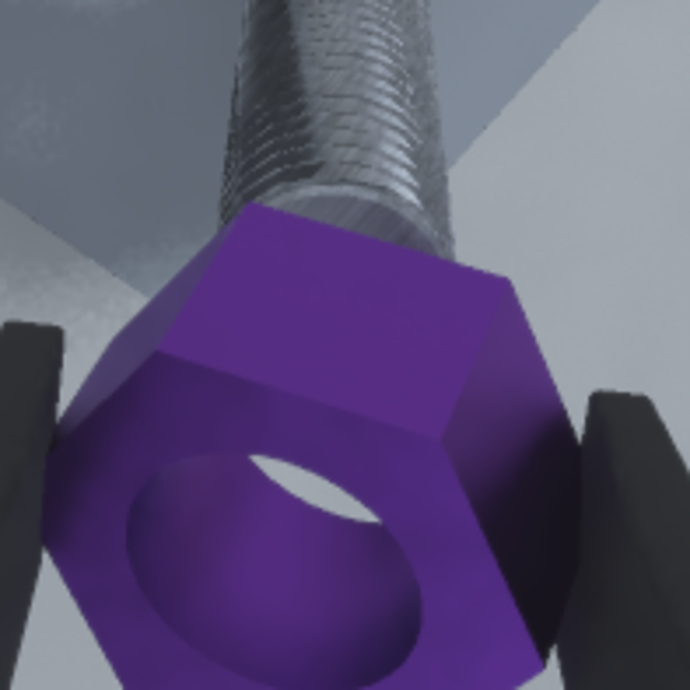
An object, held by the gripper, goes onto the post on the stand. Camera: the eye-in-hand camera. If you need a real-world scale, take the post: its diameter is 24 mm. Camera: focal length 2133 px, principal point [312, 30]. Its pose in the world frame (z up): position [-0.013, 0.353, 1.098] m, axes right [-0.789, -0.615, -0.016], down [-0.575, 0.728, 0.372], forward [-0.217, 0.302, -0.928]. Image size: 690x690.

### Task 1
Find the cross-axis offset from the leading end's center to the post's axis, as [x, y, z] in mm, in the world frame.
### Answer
[1.8, 0.6, 0.0]

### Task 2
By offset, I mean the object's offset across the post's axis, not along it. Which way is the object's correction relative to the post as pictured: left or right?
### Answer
Left

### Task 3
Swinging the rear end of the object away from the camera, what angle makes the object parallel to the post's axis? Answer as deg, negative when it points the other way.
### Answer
-9

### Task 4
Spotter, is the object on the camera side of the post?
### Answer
No

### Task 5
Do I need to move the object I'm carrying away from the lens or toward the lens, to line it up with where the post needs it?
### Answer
I need to move it toward the lens.

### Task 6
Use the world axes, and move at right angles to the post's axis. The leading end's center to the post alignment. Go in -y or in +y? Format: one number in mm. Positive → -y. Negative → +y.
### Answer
-0.6

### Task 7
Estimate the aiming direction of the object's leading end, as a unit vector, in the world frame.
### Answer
[-0.15, -0.31, -0.94]

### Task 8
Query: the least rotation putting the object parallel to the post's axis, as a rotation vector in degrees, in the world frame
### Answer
[18, -9, 0]
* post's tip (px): [332, 298]
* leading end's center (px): [351, 411]
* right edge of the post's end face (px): [448, 299]
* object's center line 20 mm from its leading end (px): [272, 573]
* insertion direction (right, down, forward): [0.02, -0.37, 0.93]
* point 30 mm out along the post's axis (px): [330, 479]
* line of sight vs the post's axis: 29 deg
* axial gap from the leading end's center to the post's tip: 18.7 mm
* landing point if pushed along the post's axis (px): [351, 304]
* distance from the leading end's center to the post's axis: 1.9 mm
